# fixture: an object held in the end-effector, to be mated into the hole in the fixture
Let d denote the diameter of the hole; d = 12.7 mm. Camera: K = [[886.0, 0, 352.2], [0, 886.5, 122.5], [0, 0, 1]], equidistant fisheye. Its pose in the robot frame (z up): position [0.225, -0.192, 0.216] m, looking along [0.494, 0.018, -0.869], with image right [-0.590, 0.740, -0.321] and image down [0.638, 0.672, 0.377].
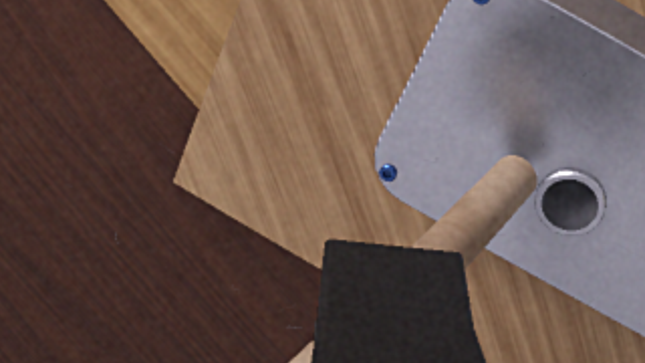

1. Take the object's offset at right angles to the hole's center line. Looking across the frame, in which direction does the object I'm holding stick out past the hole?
To the left.
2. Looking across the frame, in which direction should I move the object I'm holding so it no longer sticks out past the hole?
To the right.
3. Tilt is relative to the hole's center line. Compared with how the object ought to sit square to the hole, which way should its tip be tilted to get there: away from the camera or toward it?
Away from the camera
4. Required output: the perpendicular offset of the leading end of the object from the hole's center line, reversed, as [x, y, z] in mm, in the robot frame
[-1.0, 14.3, 0.0]
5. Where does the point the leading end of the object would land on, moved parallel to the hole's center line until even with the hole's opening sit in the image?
(520, 164)
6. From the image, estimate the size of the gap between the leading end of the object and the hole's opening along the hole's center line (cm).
0.6 cm
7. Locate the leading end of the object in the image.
(515, 177)
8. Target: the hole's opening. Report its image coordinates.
(569, 205)
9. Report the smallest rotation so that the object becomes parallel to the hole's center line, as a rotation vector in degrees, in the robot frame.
[-9, -10, 0]
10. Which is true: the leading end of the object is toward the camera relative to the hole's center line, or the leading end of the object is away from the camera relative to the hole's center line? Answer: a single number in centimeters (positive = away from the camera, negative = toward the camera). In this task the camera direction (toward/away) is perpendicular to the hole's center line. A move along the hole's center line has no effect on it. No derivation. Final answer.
-0.6
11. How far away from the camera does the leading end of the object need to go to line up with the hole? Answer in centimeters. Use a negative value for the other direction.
0.6
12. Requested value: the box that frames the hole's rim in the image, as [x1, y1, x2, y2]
[541, 179, 598, 230]
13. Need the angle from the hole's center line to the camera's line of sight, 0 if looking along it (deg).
28°
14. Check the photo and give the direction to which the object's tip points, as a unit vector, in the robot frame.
[-0.17, 0.16, -0.97]
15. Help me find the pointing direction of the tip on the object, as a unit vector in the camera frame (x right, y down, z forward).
[0.53, -0.36, 0.77]
